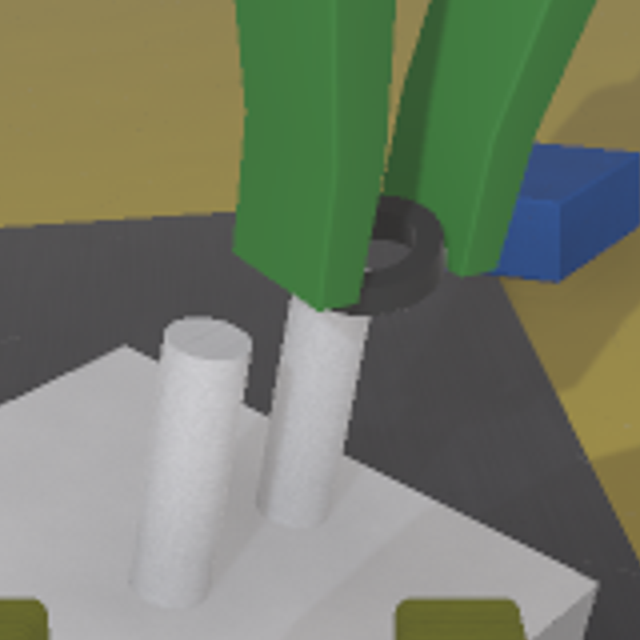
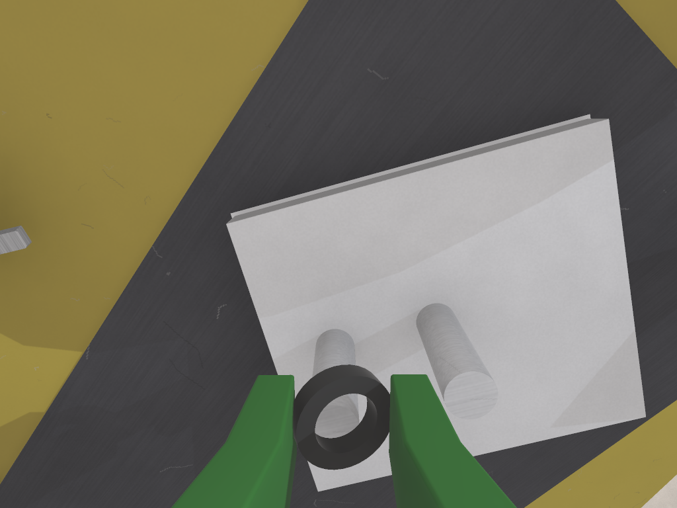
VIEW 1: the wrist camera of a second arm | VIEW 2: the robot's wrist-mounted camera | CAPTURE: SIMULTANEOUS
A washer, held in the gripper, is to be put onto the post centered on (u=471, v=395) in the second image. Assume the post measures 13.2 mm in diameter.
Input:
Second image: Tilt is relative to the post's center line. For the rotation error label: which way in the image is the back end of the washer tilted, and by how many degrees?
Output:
Right, 20.0°
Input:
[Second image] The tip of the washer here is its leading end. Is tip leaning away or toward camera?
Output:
toward
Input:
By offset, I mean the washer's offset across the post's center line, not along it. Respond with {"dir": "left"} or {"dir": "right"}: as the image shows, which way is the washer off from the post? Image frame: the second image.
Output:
{"dir": "left"}
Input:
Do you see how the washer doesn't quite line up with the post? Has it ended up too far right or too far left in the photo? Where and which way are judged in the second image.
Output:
It's ended up too far left.
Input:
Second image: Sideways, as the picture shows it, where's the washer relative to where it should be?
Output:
Too far left
